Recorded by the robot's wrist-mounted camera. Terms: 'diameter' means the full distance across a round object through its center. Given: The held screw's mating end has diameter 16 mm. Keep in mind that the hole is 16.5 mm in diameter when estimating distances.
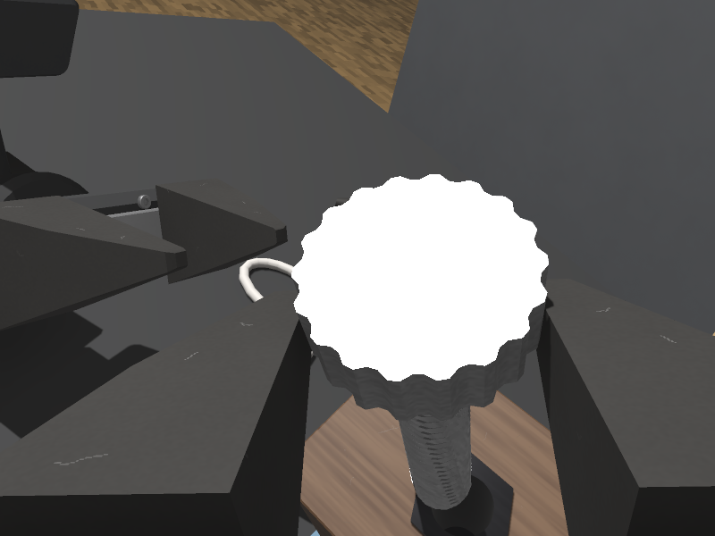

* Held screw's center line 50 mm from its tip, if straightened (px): (442, 407)
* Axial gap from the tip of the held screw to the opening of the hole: 0 mm

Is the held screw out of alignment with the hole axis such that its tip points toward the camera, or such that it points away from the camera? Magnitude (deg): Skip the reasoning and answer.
Toward, 1°
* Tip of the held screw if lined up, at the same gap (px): (462, 503)
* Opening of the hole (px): (462, 504)

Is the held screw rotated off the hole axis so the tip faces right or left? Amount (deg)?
Right, 2°
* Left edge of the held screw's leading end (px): (415, 478)

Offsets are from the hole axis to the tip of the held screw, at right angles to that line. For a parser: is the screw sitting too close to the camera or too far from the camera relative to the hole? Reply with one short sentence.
It is too far from the camera.
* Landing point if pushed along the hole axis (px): (441, 481)
